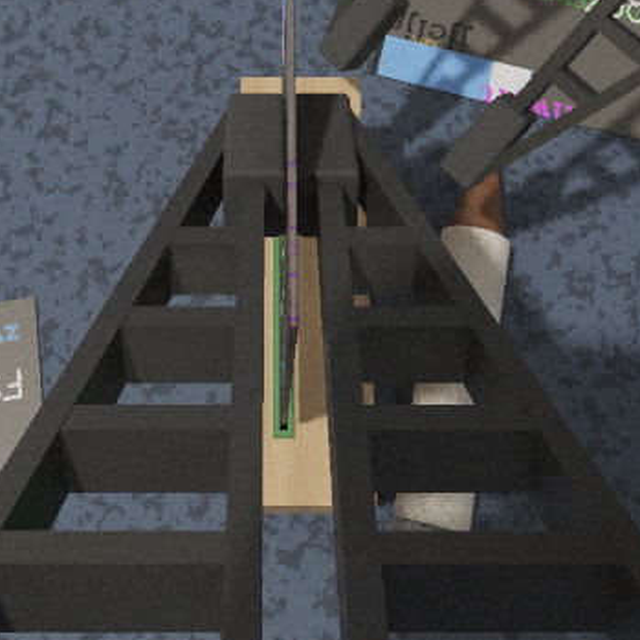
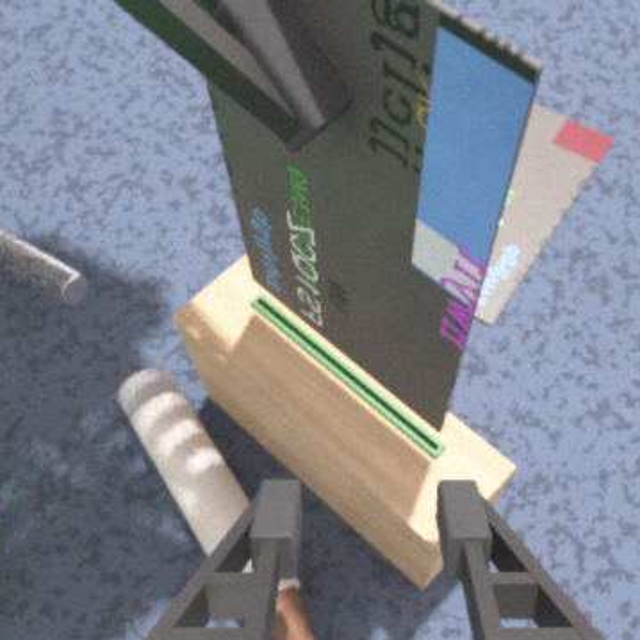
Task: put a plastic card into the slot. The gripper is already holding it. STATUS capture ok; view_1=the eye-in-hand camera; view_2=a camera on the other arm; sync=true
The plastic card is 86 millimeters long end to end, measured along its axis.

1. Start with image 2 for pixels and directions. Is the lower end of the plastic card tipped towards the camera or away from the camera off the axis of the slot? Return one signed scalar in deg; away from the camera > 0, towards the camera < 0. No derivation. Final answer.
0
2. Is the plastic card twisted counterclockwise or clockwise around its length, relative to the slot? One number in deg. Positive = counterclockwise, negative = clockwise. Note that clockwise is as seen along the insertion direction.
0
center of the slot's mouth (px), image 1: (283, 276)
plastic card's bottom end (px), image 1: (283, 266)
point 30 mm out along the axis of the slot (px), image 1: (284, 233)
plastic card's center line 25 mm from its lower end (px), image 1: (285, 227)
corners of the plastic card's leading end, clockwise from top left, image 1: (280, 134), (285, 134), (286, 415), (281, 415)
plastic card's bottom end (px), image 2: (343, 352)
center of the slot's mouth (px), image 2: (343, 370)
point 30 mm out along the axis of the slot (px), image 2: (340, 294)
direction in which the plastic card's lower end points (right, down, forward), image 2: [0.00, 0.39, 0.92]
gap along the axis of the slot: 8.4 mm
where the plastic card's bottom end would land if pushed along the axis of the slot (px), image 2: (343, 370)
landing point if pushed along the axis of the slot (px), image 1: (283, 276)
